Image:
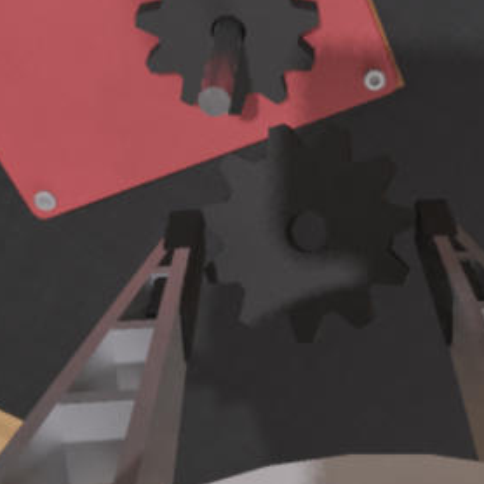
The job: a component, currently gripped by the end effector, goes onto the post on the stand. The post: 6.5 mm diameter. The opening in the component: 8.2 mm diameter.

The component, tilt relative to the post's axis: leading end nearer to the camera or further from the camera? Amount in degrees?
Further, 29 degrees
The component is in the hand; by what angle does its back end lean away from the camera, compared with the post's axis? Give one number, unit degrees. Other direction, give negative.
-29
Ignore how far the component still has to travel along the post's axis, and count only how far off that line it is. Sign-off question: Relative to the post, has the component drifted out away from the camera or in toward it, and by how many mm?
Out away from the camera, 21 mm
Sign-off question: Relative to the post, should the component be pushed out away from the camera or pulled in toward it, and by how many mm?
In toward the camera, 21 mm
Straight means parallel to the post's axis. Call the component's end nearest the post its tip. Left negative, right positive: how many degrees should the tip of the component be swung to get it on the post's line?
-12°
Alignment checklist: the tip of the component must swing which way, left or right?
left
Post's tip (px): [214, 101]
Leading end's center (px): [312, 230]
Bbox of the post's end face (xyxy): [198, 87, 230, 116]
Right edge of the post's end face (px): [230, 103]
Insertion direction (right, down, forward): [-0.08, -0.48, 0.87]
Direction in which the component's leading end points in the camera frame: [0.06, 0.01, 1.00]
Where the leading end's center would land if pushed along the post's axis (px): [312, 200]
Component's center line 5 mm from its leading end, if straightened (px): [312, 243]
